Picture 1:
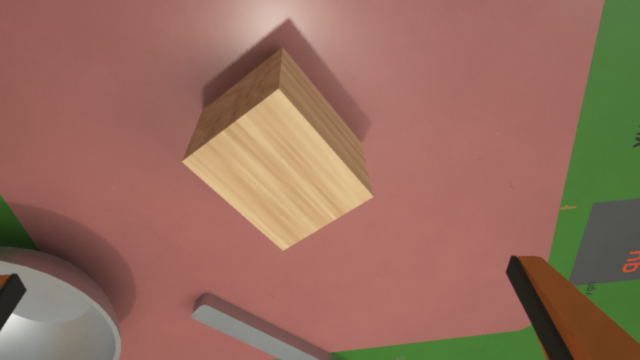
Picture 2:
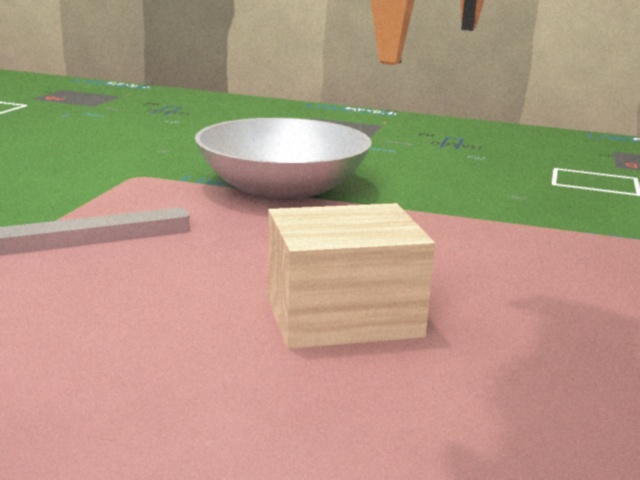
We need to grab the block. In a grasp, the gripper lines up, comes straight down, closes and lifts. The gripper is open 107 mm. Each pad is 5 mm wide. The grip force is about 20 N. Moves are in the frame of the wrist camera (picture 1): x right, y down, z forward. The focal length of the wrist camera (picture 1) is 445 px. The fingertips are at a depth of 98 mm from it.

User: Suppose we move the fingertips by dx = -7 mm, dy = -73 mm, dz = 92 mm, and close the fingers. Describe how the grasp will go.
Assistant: It slips out as the fingers close.

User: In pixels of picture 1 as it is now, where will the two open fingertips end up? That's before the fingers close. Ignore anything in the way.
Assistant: [151, 61] and [401, 54]

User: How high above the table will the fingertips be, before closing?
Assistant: 10 mm

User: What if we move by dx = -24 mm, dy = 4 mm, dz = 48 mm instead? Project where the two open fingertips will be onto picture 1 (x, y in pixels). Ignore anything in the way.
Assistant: [47, 260] and [373, 249]

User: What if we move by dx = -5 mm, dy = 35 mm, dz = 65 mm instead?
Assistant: [128, 335] and [419, 324]

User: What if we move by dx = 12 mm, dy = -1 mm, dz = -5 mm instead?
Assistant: [62, 283] and [571, 265]

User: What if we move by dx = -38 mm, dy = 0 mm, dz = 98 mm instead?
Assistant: [85, 230] and [328, 222]

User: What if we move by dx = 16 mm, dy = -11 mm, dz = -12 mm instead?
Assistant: [63, 236] and [611, 218]
